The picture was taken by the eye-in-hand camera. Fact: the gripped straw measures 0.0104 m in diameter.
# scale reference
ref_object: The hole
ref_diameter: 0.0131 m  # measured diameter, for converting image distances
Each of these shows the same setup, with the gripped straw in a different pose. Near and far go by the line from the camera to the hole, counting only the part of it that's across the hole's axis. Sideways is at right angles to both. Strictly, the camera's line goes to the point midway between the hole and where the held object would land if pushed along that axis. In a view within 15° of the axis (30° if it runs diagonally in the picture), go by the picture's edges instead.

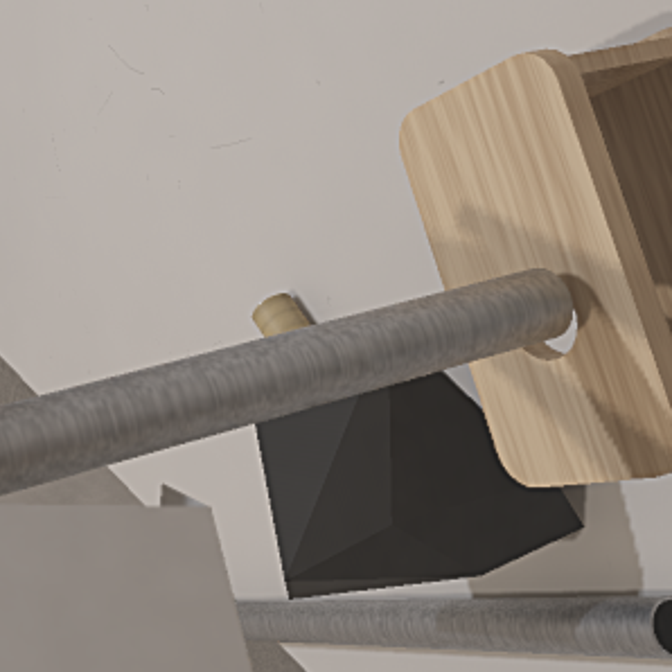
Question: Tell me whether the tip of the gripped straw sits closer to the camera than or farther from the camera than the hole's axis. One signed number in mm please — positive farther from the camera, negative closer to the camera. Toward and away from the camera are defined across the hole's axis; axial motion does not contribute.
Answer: -5.5
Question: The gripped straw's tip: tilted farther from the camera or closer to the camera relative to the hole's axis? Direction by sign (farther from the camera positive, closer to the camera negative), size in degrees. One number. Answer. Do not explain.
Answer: 0
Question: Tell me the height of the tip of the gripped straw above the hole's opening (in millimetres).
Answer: 4.0

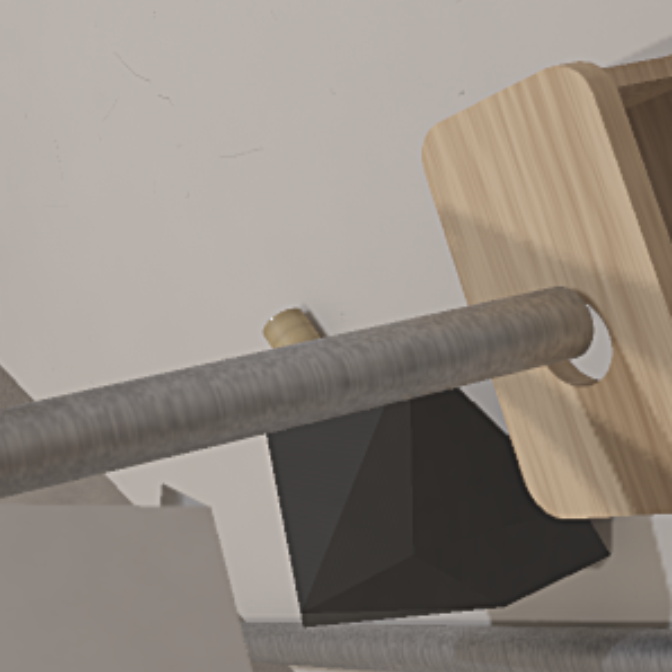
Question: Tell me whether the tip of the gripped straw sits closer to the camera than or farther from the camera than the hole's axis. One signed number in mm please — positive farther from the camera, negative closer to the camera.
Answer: -1.3
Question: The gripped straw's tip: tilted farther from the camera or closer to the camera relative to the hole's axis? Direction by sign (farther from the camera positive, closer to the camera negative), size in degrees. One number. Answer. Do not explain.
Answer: -2
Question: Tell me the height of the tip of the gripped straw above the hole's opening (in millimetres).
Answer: 1.5

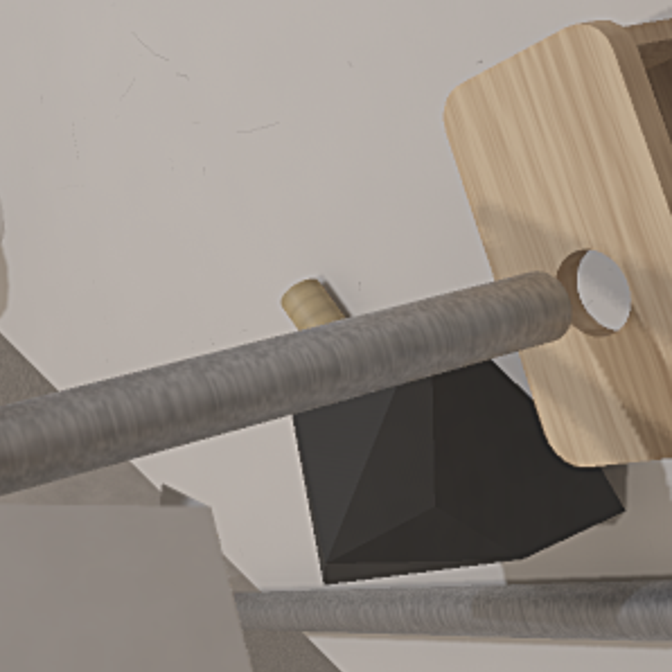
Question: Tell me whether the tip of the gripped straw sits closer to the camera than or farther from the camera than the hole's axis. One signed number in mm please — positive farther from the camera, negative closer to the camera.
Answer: 0.0
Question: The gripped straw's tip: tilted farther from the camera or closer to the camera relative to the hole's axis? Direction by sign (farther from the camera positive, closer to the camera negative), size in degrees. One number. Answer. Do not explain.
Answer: 0
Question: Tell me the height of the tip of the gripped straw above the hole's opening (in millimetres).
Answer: 9.6

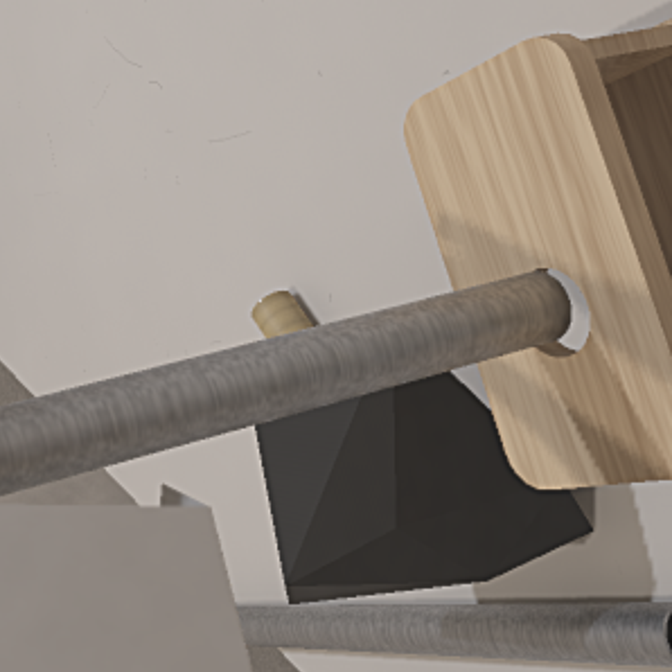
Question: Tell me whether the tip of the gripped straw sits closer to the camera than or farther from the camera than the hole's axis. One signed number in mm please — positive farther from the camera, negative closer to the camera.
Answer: +1.1
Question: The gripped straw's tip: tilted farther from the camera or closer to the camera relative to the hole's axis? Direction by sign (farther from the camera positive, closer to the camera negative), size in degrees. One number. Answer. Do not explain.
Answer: 0
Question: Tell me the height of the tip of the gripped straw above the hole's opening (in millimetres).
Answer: 0.2

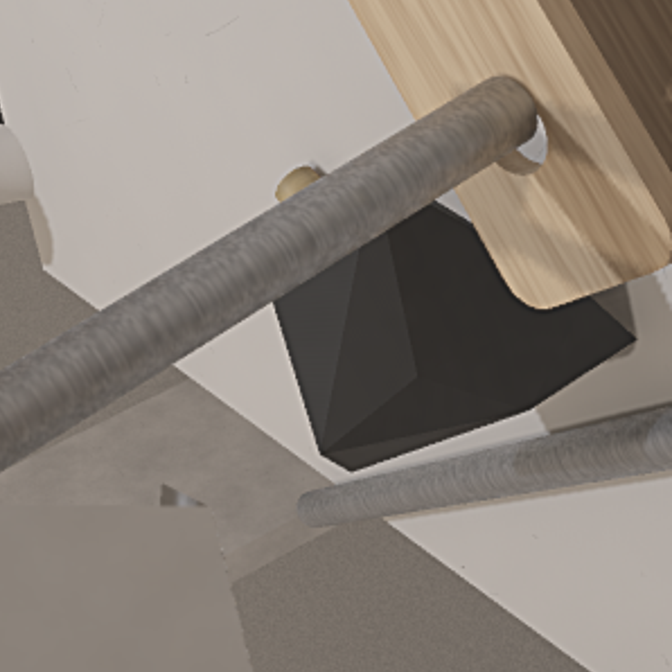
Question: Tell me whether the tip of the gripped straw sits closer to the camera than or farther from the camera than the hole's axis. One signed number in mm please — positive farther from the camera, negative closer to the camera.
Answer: -2.2
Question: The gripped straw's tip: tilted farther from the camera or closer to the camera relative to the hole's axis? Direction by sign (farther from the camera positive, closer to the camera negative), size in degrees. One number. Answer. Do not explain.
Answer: +3
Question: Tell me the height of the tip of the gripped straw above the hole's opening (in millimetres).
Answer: 0.7

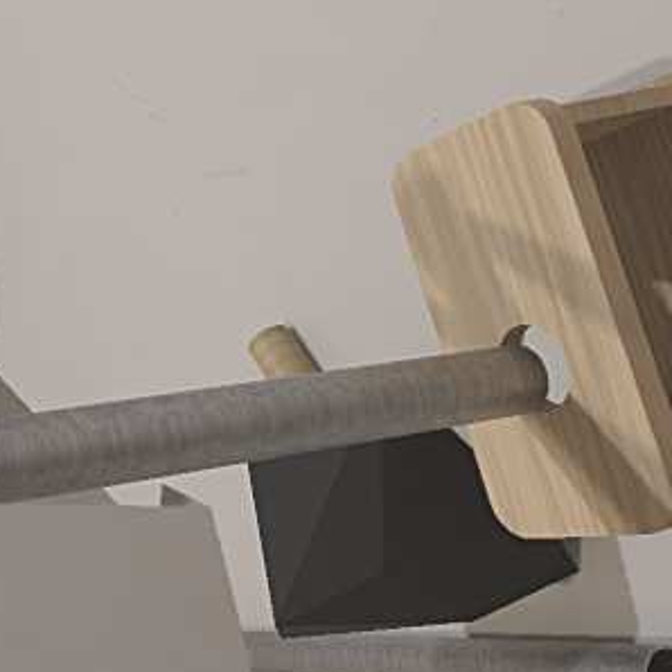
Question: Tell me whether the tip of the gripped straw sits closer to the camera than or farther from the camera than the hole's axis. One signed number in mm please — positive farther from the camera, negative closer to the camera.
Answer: +2.4
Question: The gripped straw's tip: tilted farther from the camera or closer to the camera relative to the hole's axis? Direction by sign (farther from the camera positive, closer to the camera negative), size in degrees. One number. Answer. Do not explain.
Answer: +5
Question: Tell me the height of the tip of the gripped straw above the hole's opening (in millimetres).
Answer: 0.8

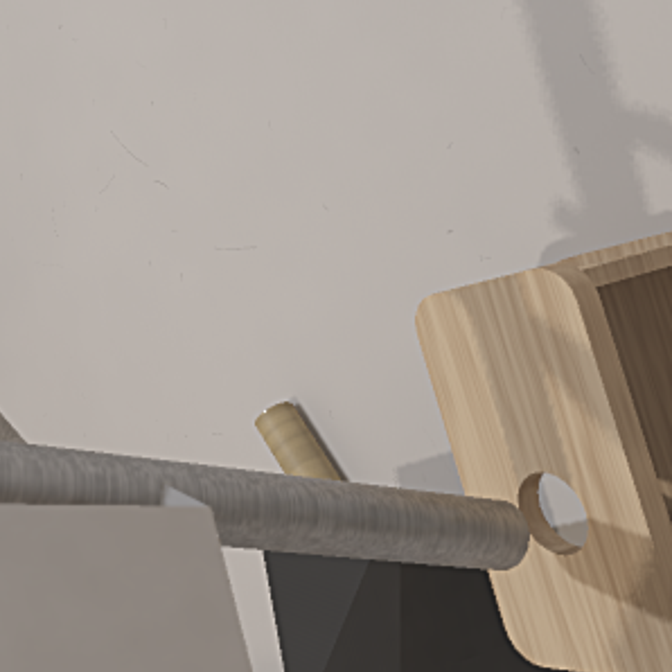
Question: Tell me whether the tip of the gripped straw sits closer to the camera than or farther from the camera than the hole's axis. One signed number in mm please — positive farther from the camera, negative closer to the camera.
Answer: -1.7
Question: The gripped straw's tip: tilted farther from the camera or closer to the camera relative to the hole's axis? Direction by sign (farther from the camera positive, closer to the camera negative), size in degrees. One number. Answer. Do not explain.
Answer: +12
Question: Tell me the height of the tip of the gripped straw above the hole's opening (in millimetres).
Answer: 12.2

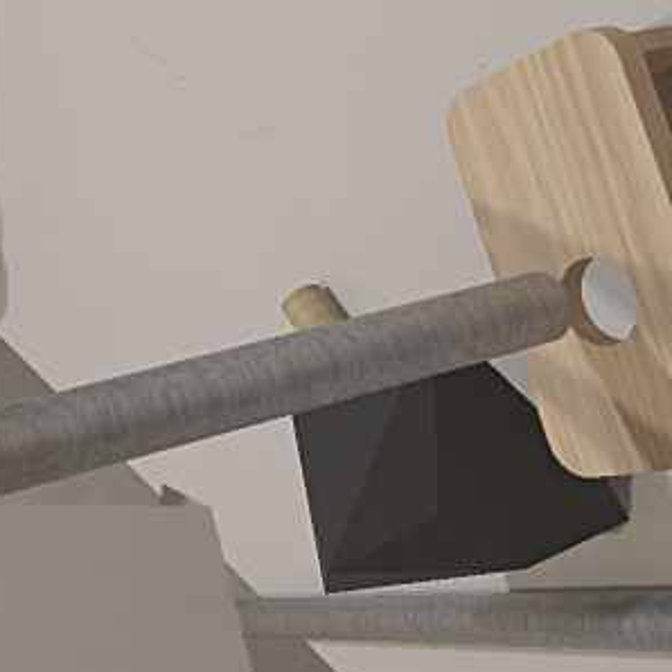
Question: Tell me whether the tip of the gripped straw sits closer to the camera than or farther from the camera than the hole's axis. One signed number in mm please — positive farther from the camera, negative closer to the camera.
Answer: +1.5
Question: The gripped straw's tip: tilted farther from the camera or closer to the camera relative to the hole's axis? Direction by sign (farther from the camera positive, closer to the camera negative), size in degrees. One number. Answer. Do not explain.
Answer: 0
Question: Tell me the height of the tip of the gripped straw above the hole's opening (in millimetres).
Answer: 8.3
